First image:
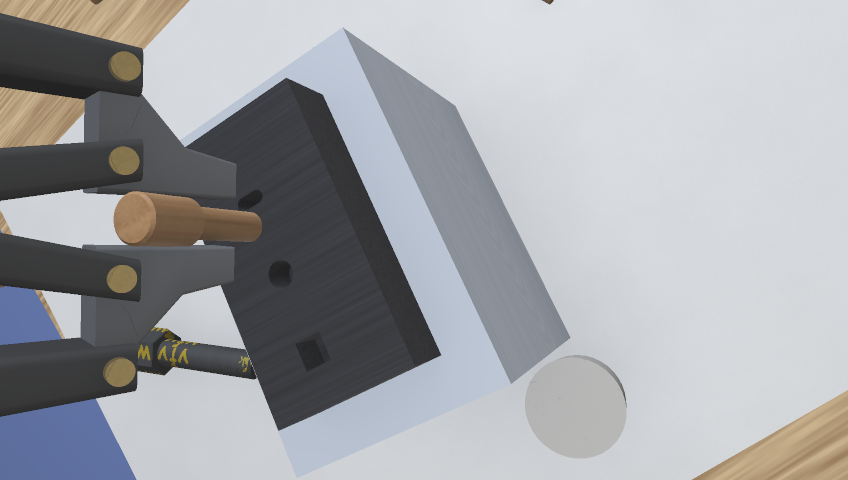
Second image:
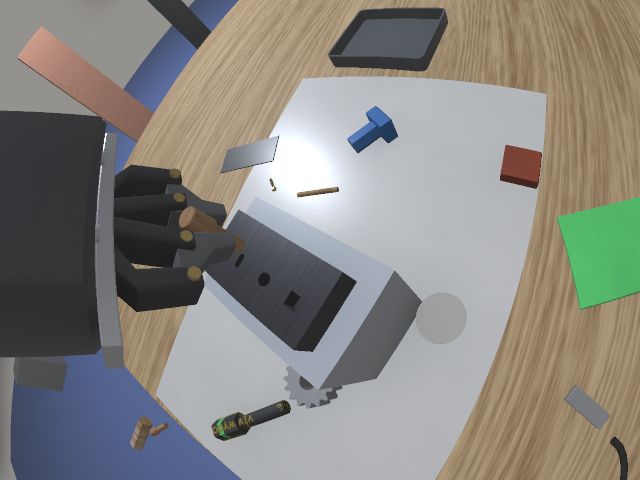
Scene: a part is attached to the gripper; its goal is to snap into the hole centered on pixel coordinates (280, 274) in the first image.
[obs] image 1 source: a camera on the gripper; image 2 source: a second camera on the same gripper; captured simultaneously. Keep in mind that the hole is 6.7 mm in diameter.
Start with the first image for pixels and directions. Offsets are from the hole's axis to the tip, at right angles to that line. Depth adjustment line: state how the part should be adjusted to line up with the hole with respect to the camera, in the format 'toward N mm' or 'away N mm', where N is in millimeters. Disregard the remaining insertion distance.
away 3.7 mm
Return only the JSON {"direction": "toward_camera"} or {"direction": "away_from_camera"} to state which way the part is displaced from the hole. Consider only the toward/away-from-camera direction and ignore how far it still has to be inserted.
{"direction": "toward_camera"}
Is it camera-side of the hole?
Yes.
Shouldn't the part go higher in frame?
No
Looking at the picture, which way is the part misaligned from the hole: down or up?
Up
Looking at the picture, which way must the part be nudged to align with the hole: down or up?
Down
